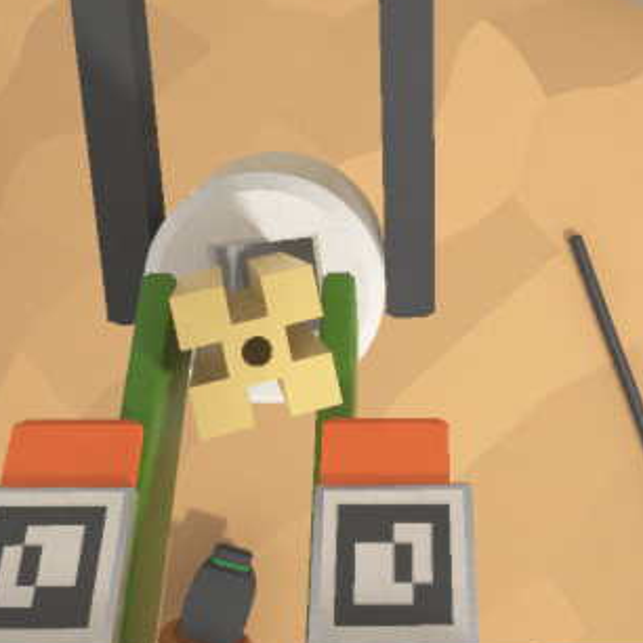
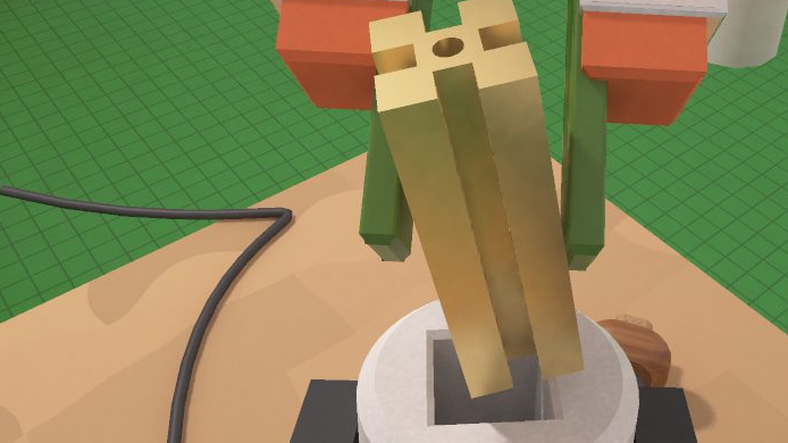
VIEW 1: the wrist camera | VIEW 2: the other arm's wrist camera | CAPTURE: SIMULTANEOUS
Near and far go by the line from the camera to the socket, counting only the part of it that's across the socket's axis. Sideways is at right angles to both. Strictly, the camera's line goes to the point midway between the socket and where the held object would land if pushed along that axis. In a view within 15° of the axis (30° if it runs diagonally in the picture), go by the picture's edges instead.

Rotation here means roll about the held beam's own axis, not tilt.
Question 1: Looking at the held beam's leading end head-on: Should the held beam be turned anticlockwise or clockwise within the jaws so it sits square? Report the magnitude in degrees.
Anticlockwise, 13°

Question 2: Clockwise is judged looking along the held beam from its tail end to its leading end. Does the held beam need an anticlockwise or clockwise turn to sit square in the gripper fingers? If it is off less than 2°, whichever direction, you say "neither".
Clockwise
